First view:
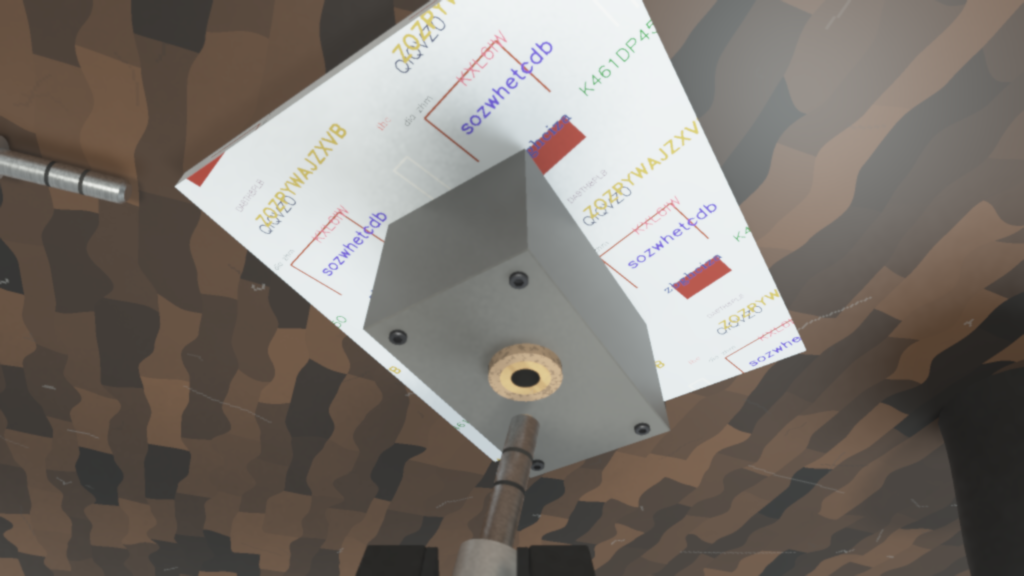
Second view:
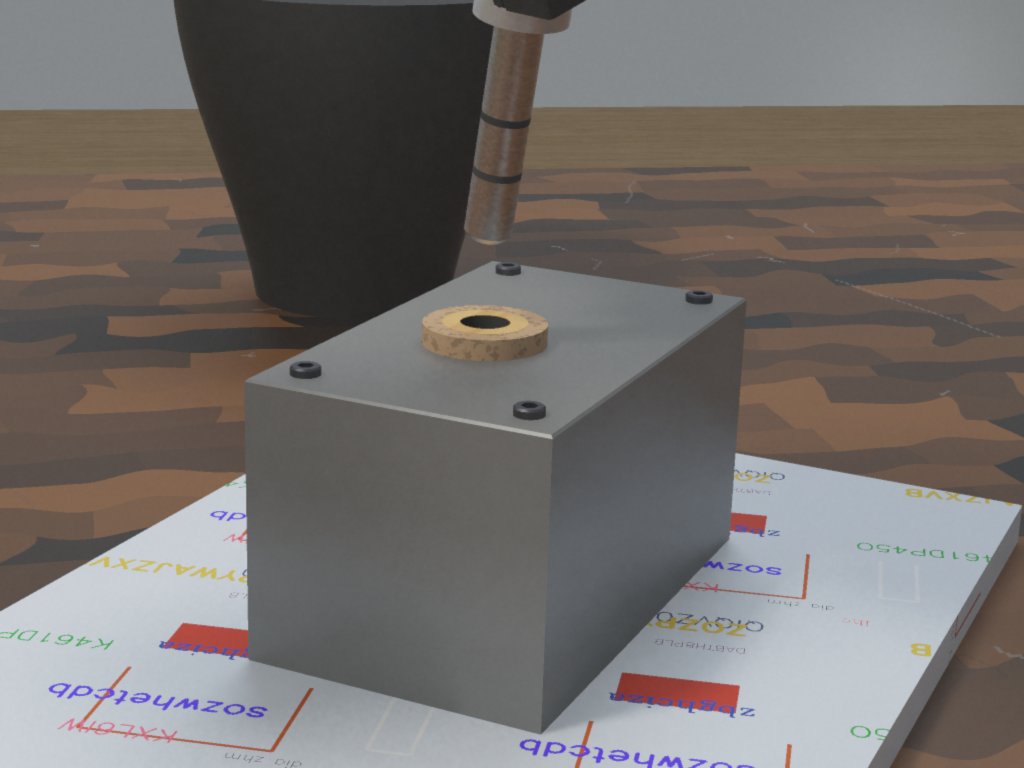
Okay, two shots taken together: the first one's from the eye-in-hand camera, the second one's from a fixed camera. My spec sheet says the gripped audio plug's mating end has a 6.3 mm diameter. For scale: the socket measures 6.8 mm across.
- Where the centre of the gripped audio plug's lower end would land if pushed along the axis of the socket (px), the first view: x=525, y=377
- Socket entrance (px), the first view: x=525, y=378
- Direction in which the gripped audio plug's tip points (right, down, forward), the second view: [-0.15, 0.87, 0.47]
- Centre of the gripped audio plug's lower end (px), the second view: x=487, y=237
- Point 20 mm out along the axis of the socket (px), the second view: x=489, y=174
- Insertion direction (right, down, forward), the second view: [-0.03, 0.95, 0.31]
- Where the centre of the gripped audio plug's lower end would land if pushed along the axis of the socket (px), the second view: x=484, y=322
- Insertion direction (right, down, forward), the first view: [0.00, -0.67, 0.74]
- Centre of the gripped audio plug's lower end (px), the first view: x=526, y=420

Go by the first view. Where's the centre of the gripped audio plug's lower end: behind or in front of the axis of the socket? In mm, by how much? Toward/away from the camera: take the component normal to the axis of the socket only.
0.1 mm in front
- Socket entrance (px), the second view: x=485, y=322
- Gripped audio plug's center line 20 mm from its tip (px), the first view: x=505, y=505
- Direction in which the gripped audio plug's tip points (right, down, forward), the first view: [0.22, -0.65, 0.73]

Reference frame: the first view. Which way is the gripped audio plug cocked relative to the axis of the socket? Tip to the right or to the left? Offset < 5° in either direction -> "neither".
Right
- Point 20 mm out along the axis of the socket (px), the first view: x=527, y=454
